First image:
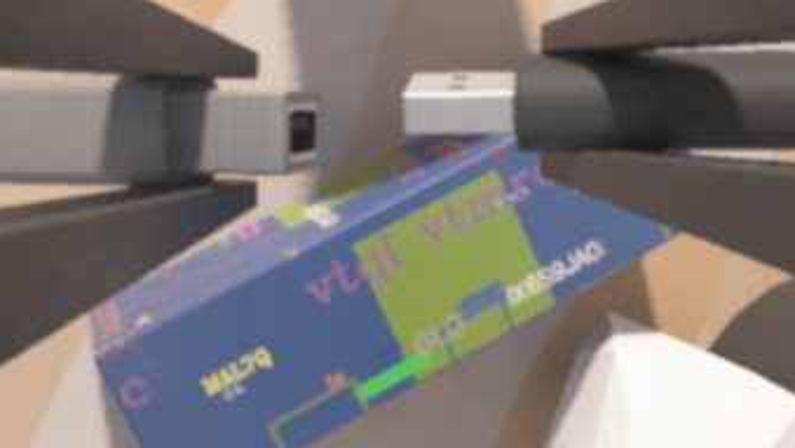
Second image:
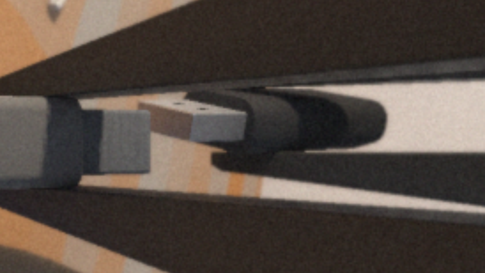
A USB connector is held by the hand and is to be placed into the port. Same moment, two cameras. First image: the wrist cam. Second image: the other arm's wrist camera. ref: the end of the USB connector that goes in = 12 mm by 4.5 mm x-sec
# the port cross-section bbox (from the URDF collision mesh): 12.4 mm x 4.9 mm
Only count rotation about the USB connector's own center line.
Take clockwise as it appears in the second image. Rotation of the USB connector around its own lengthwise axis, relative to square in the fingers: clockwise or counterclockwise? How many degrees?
Clockwise, 12 deg
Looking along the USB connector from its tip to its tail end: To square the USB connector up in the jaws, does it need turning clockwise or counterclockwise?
Counterclockwise
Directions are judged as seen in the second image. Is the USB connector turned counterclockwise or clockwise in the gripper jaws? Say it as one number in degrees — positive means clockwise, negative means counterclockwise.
+12
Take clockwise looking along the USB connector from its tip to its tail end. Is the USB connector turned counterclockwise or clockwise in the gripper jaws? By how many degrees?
Clockwise, 12 deg
